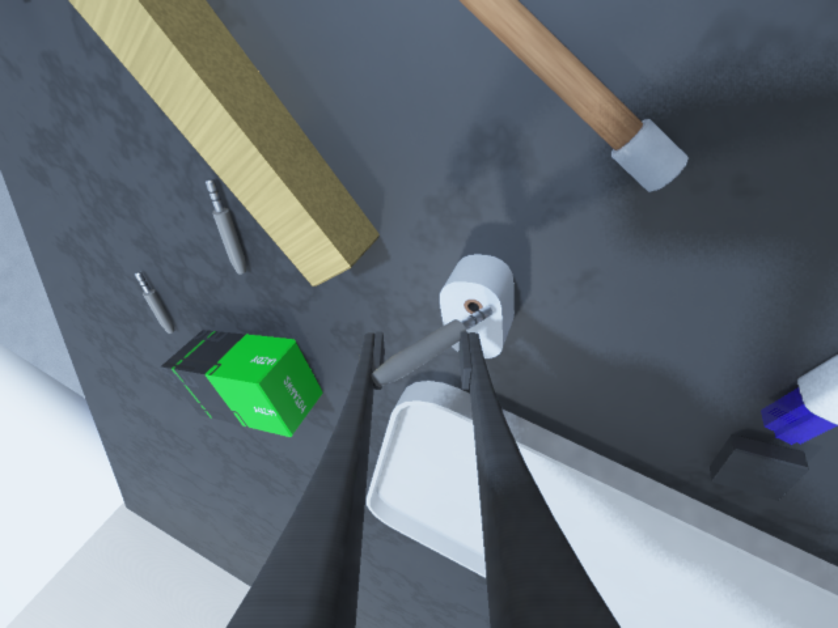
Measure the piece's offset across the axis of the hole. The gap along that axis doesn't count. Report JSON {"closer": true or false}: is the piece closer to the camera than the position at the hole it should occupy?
{"closer": true}
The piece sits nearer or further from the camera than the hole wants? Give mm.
Nearer, 4 mm.
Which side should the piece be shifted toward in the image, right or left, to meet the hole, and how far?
Left, 5 mm
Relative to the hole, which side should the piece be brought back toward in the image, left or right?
Left
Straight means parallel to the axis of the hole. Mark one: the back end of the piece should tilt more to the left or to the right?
right
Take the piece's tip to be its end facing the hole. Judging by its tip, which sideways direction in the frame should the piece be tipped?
Left
